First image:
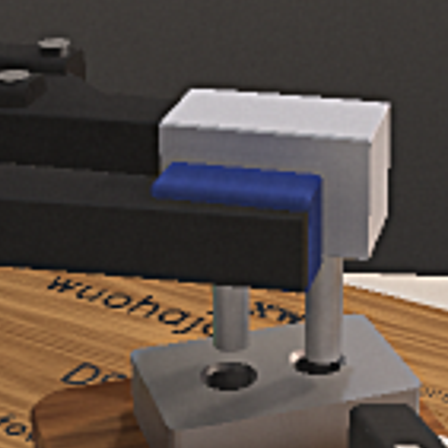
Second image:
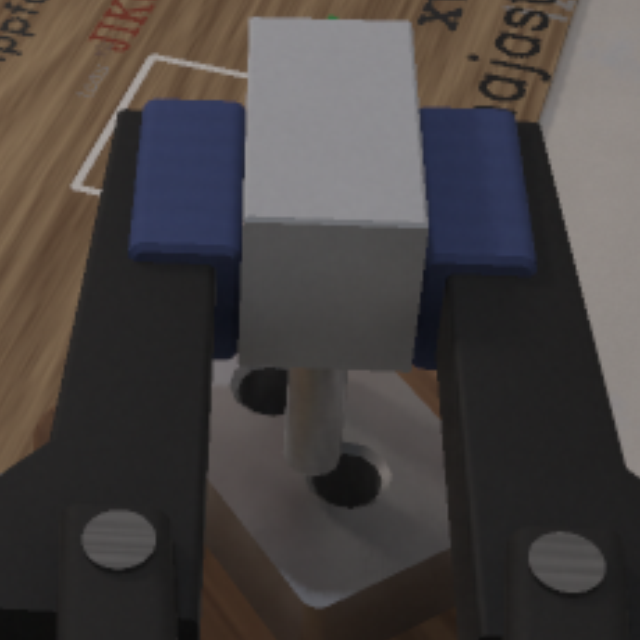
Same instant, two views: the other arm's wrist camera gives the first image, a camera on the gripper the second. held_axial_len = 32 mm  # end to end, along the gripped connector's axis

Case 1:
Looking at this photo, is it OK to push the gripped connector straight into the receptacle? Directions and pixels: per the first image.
No. Turn the gripped connector 33° counterclockwise, as seen from its top. Then guide it straight in.
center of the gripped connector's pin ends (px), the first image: (276, 349)
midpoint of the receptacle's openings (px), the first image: (273, 368)
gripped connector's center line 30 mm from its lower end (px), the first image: (276, 126)
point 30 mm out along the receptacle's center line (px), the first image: (273, 149)
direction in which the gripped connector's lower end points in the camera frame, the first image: [0.06, 0.90, 0.44]
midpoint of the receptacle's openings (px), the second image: (308, 429)
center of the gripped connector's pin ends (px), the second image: (311, 402)
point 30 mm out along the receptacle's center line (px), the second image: (328, 165)
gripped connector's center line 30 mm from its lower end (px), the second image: (331, 131)
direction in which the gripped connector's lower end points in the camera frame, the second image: [0.03, 0.76, 0.65]
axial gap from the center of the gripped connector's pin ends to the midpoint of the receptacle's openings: 3 mm
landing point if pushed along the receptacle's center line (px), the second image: (309, 425)
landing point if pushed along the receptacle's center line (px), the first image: (276, 369)
